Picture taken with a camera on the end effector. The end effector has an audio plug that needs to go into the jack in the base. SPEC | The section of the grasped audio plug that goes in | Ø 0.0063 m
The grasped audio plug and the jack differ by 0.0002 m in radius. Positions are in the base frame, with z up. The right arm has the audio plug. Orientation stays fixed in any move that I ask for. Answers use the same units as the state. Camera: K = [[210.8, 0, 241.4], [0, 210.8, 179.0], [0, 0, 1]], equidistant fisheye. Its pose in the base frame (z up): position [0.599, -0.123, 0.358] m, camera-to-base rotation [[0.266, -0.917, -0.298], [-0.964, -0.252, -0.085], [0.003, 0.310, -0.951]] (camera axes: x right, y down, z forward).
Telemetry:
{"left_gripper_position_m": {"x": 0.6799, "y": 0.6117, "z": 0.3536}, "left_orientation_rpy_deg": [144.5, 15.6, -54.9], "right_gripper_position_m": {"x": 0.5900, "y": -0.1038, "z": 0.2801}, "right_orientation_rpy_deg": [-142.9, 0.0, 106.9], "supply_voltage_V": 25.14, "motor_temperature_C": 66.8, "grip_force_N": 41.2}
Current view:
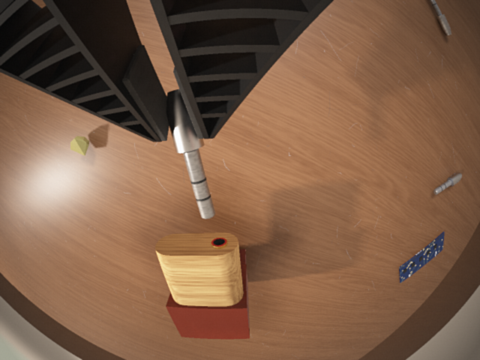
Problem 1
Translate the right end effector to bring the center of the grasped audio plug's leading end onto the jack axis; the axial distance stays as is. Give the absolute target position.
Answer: {"x": 0.5899, "y": -0.1035, "z": 0.2621}
